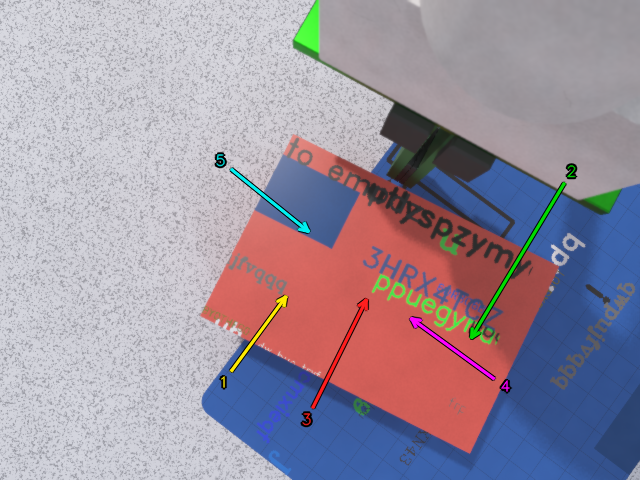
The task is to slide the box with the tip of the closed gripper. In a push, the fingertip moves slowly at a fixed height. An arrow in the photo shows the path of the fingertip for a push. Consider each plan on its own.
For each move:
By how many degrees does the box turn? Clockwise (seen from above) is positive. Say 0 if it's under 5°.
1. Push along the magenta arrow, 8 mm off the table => 0
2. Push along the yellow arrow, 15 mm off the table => 15
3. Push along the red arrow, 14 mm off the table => 0
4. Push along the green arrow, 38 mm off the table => 31
